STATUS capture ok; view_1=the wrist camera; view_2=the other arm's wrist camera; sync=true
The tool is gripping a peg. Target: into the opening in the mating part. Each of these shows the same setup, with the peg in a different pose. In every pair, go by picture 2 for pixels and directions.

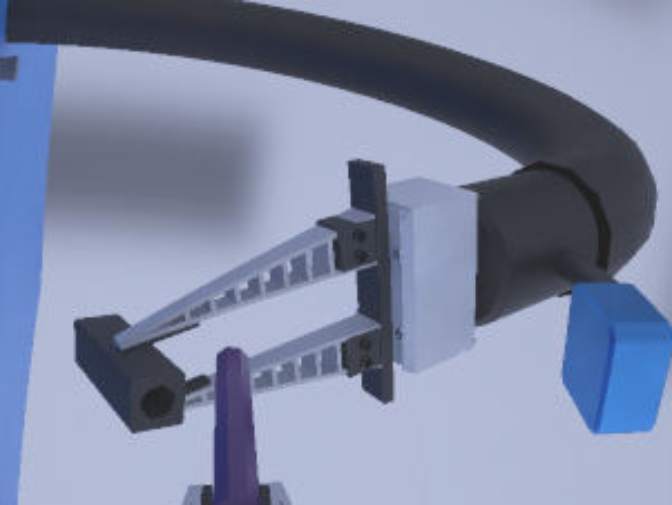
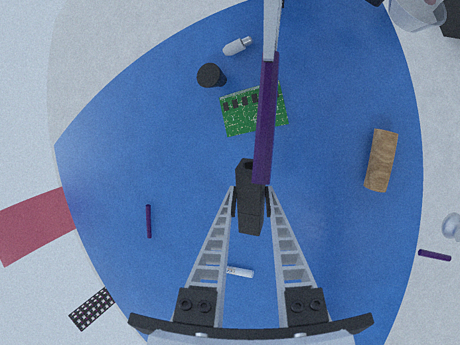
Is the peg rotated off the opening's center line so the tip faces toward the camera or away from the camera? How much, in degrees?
27 deg toward

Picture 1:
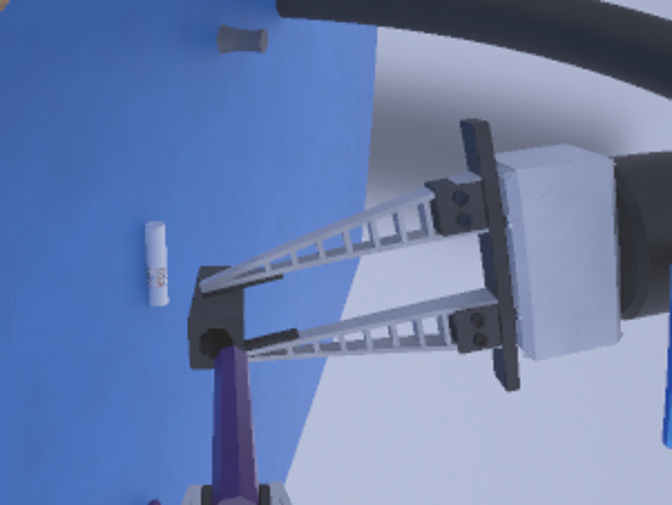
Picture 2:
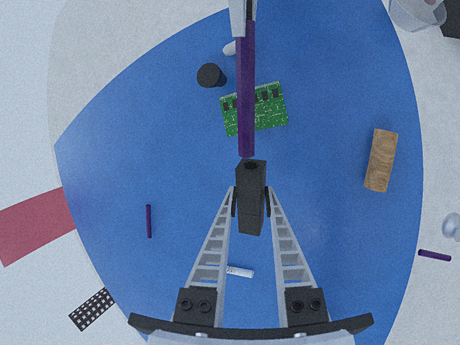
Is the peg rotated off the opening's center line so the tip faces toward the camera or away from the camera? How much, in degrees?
2 deg away

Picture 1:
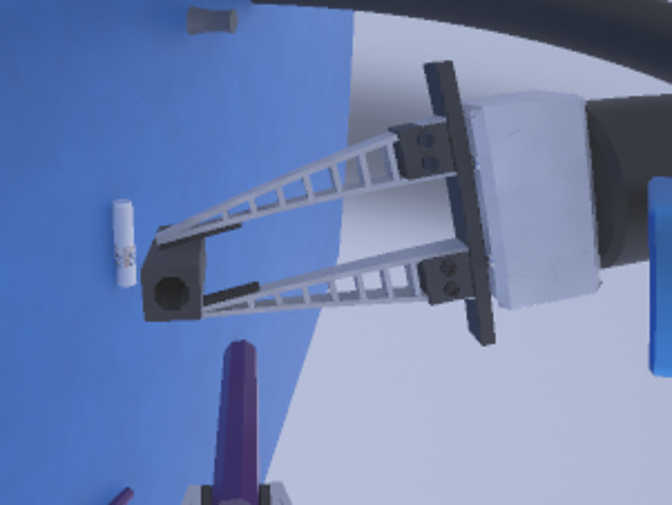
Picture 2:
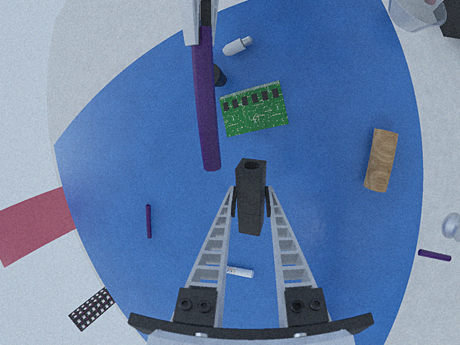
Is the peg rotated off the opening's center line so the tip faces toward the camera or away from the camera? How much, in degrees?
3 deg toward

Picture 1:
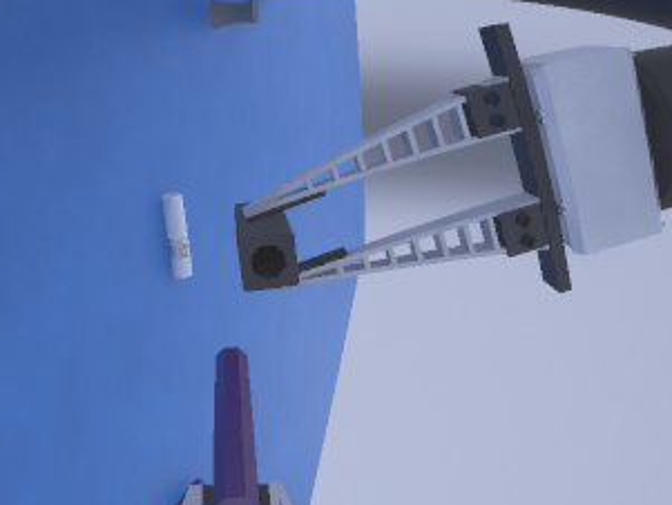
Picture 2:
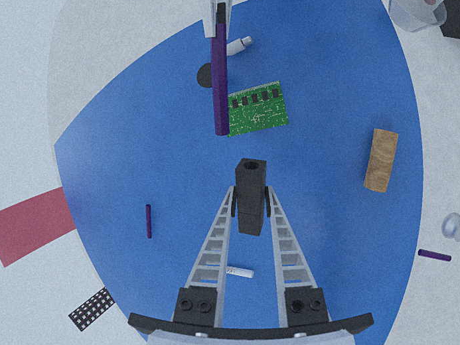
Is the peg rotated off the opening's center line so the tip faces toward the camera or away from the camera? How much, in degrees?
0 deg

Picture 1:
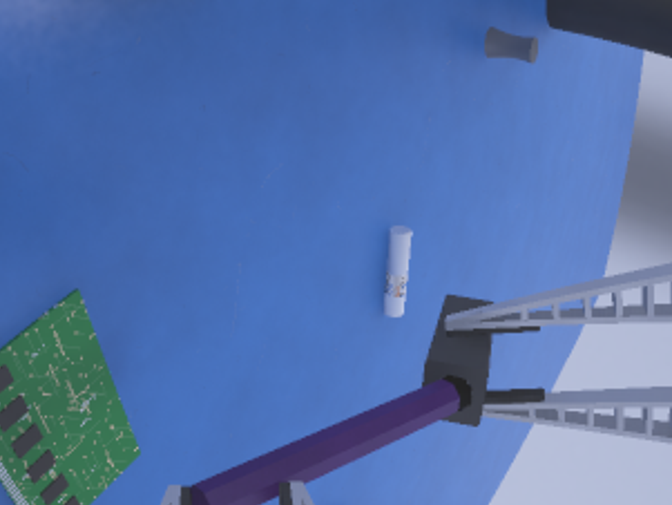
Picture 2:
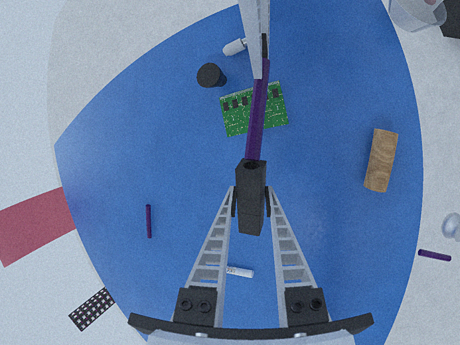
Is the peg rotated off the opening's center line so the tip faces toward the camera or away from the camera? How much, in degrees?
34 deg toward

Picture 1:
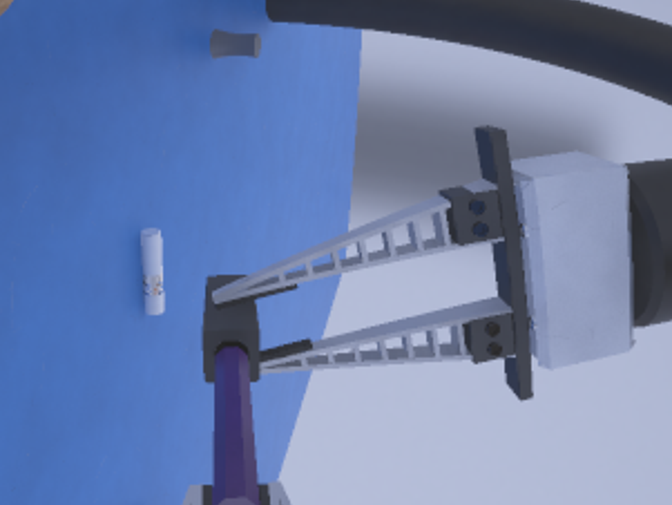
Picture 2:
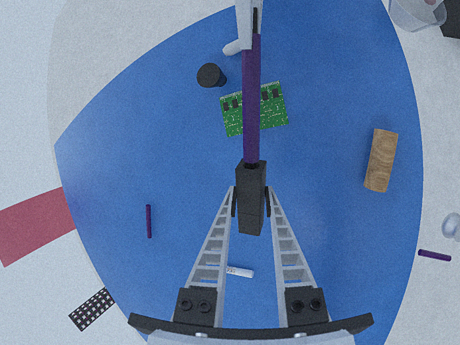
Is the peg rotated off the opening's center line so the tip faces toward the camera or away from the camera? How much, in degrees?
0 deg
